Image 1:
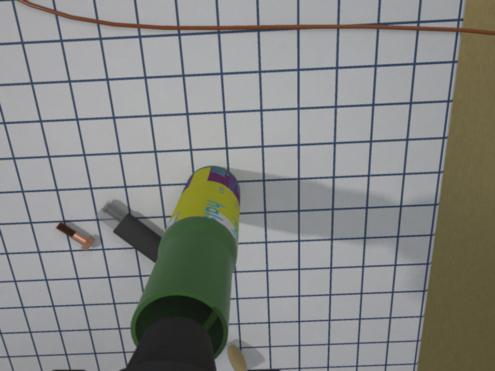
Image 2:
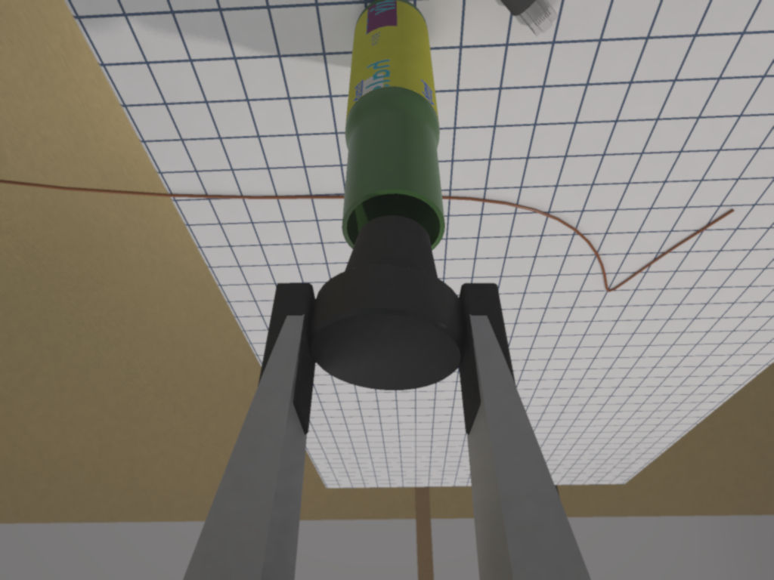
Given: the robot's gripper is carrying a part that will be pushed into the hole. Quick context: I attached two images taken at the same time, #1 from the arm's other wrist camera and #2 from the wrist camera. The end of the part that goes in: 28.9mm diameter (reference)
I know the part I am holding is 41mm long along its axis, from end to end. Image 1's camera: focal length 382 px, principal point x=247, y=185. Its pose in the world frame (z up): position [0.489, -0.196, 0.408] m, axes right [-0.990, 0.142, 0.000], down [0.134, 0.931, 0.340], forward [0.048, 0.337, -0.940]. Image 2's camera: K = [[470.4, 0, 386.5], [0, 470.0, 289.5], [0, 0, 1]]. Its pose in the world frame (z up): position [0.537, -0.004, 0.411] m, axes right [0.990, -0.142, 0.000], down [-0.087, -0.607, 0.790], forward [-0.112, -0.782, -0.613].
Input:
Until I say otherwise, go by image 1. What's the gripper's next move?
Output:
Tilt the part's back end 3.5° left, pivoting on its leading end. Then slide it straight in.
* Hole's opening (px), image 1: x=179, y=332
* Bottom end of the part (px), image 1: x=176, y=345
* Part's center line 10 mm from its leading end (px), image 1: x=172, y=369
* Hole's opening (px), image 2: x=393, y=229
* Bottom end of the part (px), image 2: x=393, y=242
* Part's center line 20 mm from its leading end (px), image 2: x=389, y=293
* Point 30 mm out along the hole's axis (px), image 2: x=394, y=305
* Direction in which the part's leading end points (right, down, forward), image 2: [0.06, -0.79, 0.61]
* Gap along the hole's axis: 5.7 mm
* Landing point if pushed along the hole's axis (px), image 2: x=393, y=229
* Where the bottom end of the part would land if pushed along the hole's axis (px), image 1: x=179, y=332
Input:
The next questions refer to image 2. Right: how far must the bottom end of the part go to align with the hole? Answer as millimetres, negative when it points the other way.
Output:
0.0
